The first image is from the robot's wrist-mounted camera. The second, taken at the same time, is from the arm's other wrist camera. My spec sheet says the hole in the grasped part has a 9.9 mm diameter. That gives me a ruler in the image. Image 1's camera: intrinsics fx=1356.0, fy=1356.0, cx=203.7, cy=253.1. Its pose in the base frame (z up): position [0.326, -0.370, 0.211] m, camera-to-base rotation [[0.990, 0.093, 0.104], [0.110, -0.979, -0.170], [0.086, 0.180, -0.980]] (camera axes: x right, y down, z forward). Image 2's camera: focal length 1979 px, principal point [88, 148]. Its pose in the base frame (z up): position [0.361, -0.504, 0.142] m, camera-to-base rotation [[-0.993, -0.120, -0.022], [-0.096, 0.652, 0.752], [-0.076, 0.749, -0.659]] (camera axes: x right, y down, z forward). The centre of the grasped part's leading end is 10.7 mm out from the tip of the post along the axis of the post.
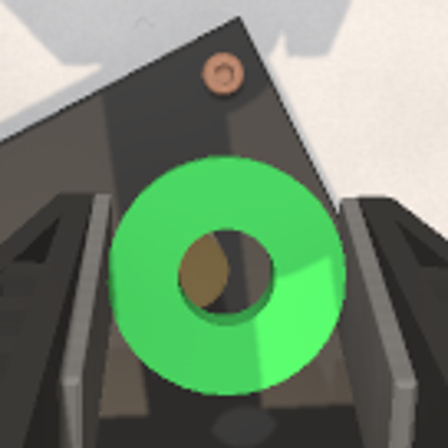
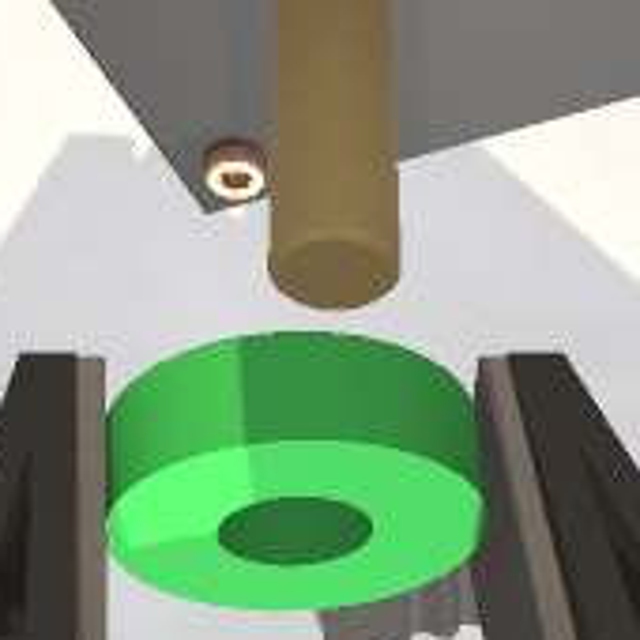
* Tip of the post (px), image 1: [189, 272]
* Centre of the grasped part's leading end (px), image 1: [224, 269]
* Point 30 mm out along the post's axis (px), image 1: [214, 334]
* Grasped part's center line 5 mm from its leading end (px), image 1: [225, 274]
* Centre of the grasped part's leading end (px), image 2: [287, 425]
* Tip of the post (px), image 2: [334, 275]
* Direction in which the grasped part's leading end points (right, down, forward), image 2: [0.00, -0.80, 0.60]
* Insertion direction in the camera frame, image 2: [0.08, -0.75, 0.66]
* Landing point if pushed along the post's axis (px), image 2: [288, 295]
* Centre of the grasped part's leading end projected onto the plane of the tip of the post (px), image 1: [215, 251]

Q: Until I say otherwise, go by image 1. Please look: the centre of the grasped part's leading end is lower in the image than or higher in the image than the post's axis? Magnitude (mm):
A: Higher, 2.4 mm

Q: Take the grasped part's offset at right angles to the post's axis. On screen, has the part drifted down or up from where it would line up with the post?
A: Up

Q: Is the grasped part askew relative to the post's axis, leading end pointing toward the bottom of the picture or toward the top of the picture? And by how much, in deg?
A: Down, 4 deg

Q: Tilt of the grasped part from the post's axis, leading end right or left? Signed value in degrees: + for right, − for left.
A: 4

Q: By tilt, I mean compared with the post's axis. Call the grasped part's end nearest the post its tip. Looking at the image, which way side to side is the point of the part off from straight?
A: Right
